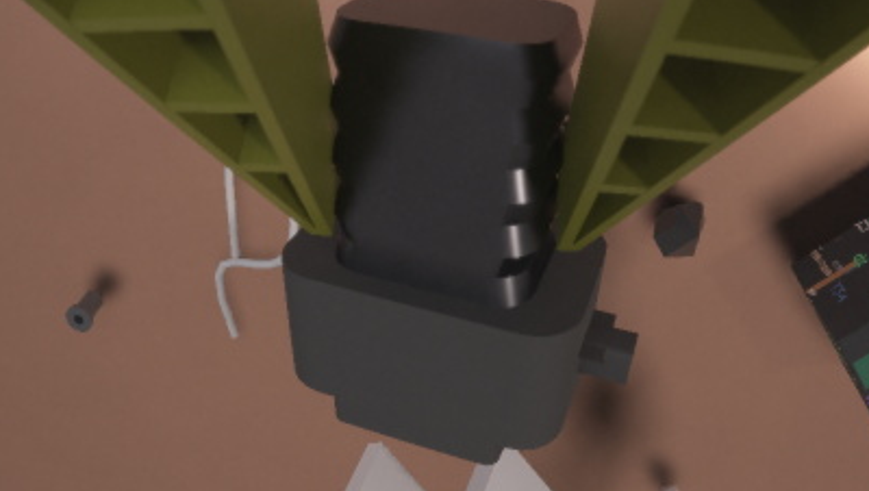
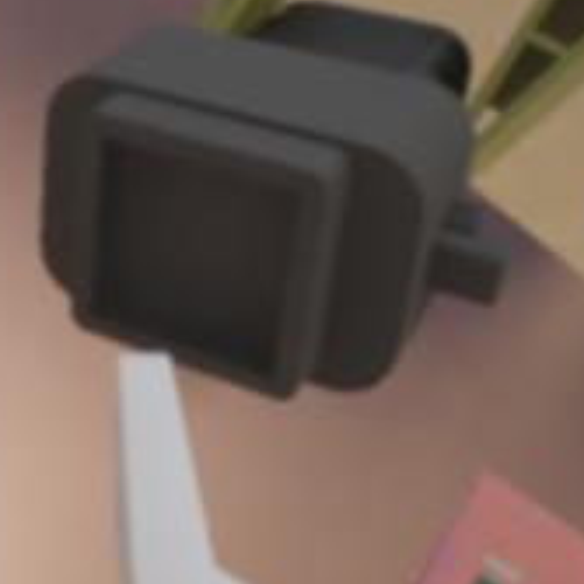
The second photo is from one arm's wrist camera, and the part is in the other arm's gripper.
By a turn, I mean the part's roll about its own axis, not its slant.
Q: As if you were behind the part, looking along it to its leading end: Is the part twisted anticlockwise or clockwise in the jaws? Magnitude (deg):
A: 17° clockwise
